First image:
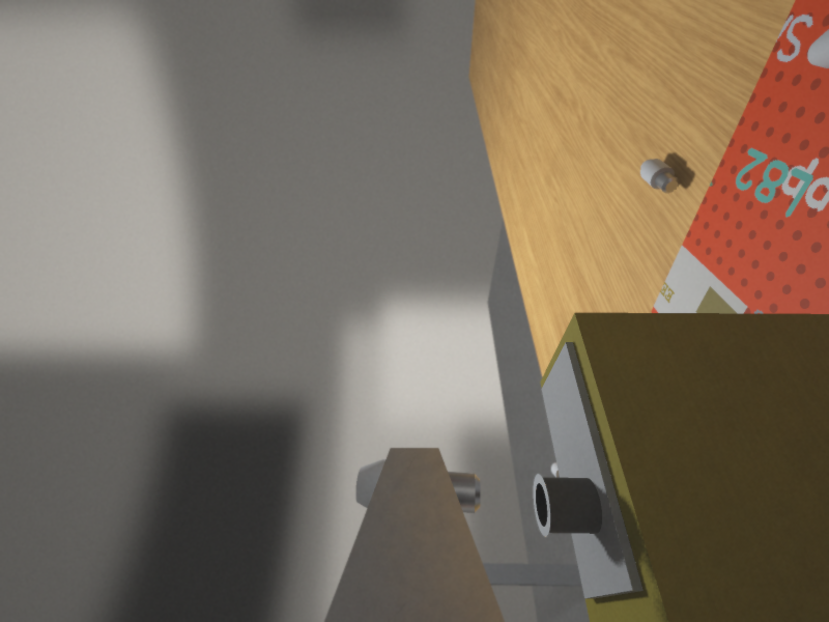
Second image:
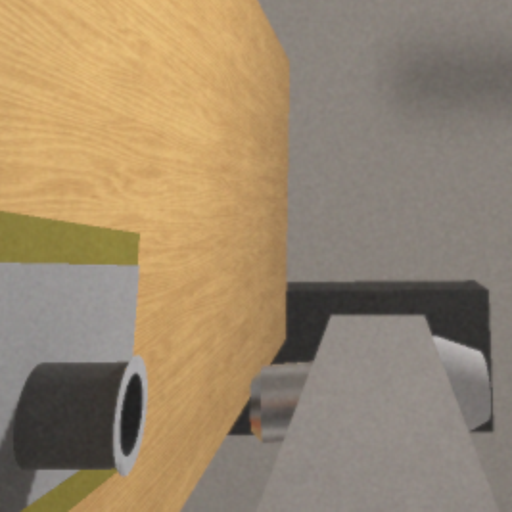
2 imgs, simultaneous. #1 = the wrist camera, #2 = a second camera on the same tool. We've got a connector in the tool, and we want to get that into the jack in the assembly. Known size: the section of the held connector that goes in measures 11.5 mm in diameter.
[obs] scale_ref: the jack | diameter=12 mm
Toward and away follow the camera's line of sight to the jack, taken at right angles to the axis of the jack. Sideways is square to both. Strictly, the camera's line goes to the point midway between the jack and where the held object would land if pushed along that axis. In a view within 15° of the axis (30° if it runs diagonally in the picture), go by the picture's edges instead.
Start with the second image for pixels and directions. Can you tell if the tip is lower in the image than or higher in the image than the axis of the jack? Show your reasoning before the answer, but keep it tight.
Tip at (252, 404), jack at (131, 413)
Gap along the axis ≈ 18.5 mm
Pushed straight in, it lands at (137, 406)
Its miss has a component of 7.9 px up in the image
Scale that way ≈ 6.97 px/mm
Offset = 7.9 / 6.97 = 1.1 mm
Answer: higher

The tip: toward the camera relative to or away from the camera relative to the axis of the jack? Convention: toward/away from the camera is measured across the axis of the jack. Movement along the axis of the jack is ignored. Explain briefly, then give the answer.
The second image: tip at (252, 404), jack at (131, 413)
The first image: tip at (479, 493), jack at (541, 504)
Let g be the gap along the axis, d the offset away from the second image's camera, and s the offset downward in the second image
s ≈ -1.1 mm
In the second image it looks 18.6 mm out along the axis: 0.96 g + 0.27 d = 18.6
In the first image it looks -2.9 mm across the axis (down is positive): -1.0 d - 0.07 s = -2.9
Solving: g = 18.5 mm, d = 3.0 mm
Answer: away

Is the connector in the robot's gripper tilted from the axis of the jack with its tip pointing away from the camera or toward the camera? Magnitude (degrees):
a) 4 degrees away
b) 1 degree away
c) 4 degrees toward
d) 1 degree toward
c

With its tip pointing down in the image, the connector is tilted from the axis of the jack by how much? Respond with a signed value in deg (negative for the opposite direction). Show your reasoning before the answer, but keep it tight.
Tip at (252, 404)
30 mm back along its center line: (434, 389)
If it were straight, that would be at (437, 402)
The difference has a component of 13.4 px up in the image
At about 6.69 px/mm, that's 13.4 / 6.69 = 2.0 mm
Its tail end leans asin(2.0 / 30) = 4° that way, so its tip points down in the image
Answer: 4
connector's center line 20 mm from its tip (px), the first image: (415, 488)
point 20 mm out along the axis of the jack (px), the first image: (475, 503)
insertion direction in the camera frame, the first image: [1.00, 0.01, -0.01]
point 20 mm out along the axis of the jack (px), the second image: (258, 412)
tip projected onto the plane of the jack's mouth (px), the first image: (539, 494)
